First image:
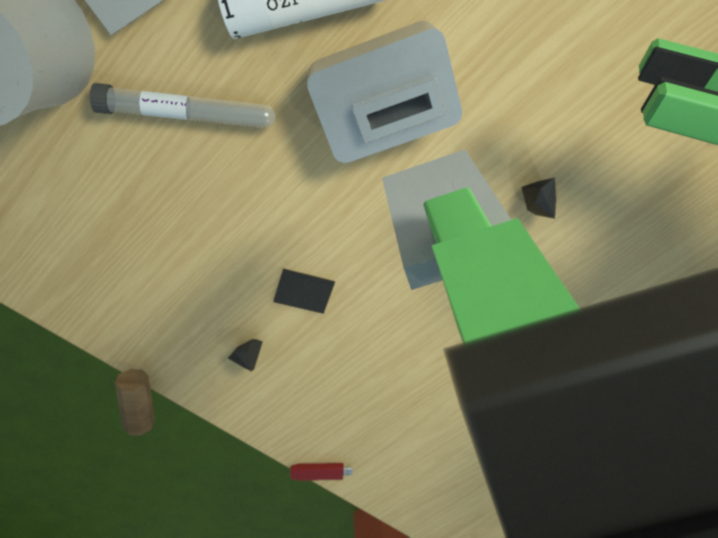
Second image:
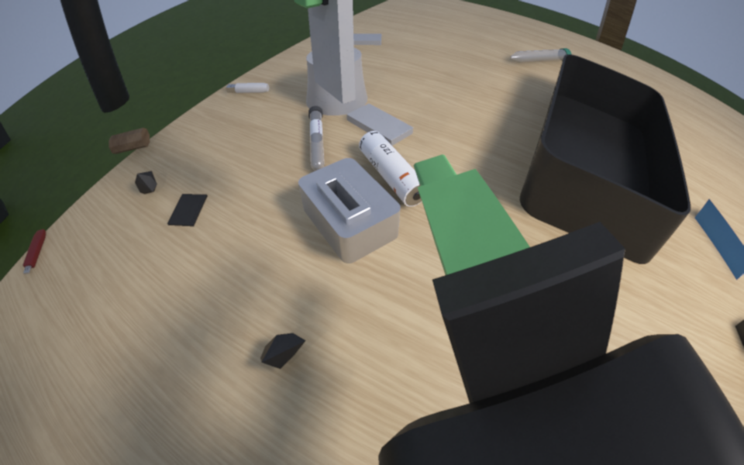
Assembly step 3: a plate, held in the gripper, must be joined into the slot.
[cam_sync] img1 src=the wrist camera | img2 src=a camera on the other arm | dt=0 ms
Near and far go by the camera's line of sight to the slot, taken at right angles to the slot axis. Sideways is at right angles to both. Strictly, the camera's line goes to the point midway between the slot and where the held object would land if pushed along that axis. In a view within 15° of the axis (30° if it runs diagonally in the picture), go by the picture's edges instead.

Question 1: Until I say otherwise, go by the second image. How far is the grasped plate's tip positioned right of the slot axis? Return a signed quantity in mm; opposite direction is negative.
+0.1
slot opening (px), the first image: (399, 111)
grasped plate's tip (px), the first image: (425, 172)
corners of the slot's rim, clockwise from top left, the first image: (365, 115), (428, 92), (432, 108), (371, 130)
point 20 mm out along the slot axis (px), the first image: (405, 125)
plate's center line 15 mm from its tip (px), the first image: (433, 190)
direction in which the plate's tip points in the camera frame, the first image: [-0.05, -0.53, 0.85]
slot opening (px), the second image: (342, 194)
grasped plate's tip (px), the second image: (334, 90)
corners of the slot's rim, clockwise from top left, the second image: (325, 183), (335, 178), (360, 205), (349, 210)
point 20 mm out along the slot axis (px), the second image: (340, 169)
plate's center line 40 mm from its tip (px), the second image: (329, 12)
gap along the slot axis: 71.8 mm
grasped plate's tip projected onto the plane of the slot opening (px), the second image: (342, 194)
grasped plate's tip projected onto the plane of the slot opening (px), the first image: (399, 111)
